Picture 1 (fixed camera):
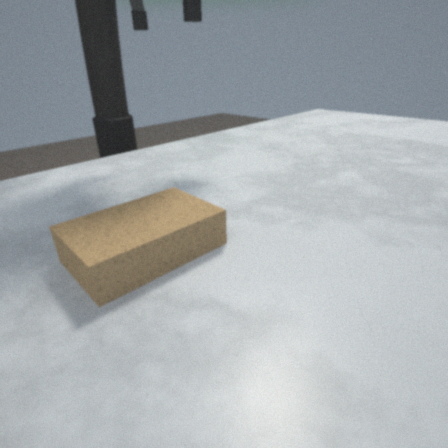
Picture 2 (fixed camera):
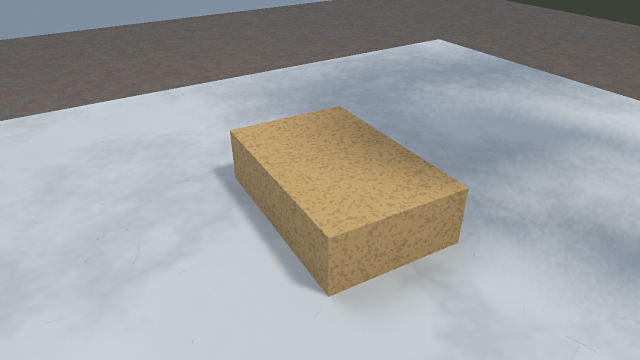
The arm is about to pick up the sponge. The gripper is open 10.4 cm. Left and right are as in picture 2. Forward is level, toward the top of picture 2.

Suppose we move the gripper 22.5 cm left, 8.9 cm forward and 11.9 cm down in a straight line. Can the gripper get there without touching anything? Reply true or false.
true
